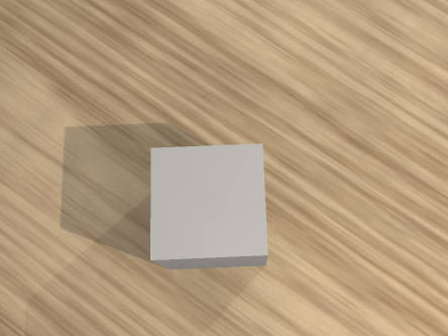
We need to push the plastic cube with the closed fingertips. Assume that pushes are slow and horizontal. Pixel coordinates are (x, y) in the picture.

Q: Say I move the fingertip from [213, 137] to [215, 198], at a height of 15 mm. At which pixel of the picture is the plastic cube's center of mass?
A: [212, 211]

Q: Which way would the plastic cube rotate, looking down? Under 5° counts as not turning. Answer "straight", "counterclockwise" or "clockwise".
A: straight
